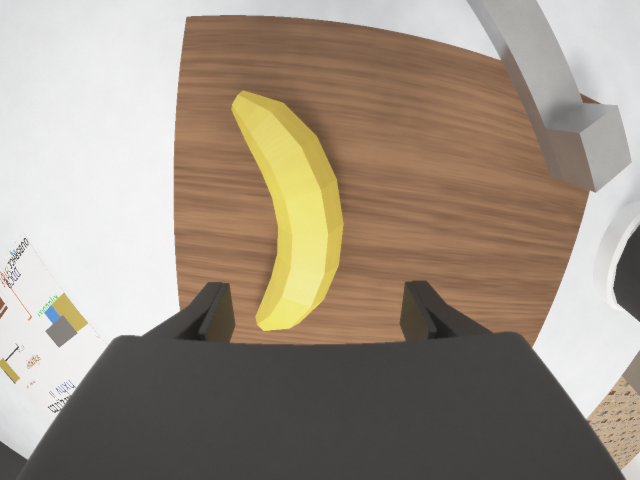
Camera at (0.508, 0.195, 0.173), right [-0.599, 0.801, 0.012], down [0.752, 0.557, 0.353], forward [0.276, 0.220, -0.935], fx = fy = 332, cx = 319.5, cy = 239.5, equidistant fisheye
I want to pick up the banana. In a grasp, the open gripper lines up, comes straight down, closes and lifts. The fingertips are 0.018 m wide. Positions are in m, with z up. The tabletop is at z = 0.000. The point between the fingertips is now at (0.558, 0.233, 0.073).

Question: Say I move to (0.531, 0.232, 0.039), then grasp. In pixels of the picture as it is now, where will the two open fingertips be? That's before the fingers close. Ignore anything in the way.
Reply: (282, 217) and (423, 217)

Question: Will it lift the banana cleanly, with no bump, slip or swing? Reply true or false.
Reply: false

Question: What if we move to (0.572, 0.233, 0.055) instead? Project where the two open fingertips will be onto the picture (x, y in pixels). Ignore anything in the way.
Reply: (226, 304) and (370, 304)

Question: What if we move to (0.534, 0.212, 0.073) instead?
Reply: (217, 220) and (405, 218)

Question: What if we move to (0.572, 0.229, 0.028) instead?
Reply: (233, 272) and (356, 272)

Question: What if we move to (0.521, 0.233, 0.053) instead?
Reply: (294, 209) and (449, 210)
